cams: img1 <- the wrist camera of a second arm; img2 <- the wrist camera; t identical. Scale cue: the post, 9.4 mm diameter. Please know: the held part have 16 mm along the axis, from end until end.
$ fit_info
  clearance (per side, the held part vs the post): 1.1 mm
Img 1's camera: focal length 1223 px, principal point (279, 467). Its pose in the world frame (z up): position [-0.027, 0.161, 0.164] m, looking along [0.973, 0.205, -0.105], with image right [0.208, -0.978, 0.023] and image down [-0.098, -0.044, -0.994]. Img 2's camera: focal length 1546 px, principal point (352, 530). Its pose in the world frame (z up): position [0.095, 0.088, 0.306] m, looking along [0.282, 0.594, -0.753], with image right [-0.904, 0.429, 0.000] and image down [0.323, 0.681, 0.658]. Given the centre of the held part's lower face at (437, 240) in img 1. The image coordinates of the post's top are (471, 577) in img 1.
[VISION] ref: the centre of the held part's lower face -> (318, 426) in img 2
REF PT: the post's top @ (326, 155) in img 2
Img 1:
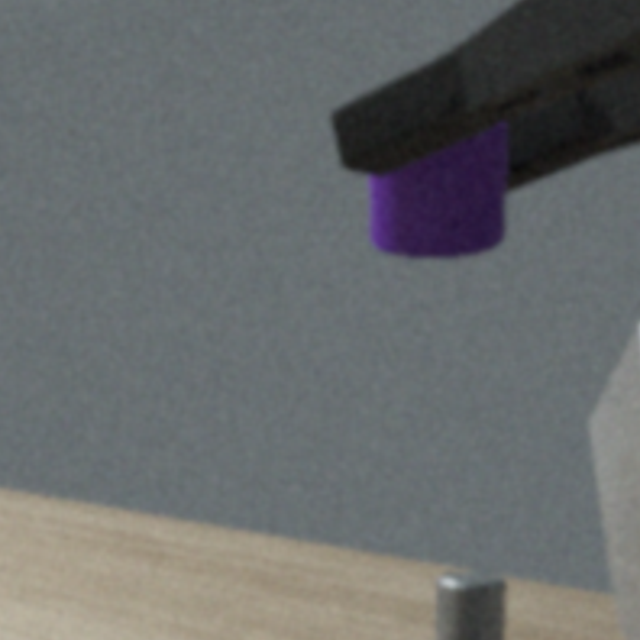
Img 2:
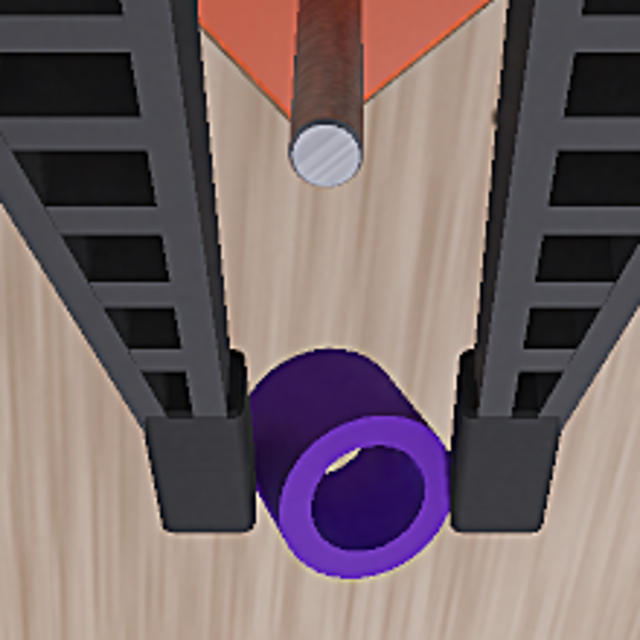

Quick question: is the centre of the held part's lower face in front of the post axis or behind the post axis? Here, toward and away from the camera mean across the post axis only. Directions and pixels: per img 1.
Behind
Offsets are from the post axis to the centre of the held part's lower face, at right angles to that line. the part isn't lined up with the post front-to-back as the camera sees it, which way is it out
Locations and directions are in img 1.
back, away from the camera
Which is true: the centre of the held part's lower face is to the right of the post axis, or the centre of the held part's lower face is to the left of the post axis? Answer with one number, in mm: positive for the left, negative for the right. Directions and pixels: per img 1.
6.3
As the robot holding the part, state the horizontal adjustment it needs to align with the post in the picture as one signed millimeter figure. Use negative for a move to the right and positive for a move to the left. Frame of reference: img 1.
-6.3 mm
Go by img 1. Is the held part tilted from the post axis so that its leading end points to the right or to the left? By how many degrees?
Right, 2 degrees
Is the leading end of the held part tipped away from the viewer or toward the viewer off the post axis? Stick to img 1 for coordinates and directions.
Away
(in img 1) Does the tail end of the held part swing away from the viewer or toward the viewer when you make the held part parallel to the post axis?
Away
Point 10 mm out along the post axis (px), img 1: (474, 503)
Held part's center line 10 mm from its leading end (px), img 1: (437, 165)
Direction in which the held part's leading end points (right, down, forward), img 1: [0.06, 0.89, 0.45]
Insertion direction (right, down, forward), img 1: [-0.02, 0.99, 0.11]
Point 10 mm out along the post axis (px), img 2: (325, 196)
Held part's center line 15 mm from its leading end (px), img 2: (366, 495)
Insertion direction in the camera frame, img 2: [0.00, -0.66, 0.75]
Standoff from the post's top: 45.1 mm
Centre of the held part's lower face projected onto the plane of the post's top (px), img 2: (324, 209)
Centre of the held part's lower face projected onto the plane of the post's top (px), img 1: (425, 569)
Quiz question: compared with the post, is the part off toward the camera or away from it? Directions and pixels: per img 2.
Away from it
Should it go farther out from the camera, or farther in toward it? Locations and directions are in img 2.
Farther in toward the camera, 7.4 mm.
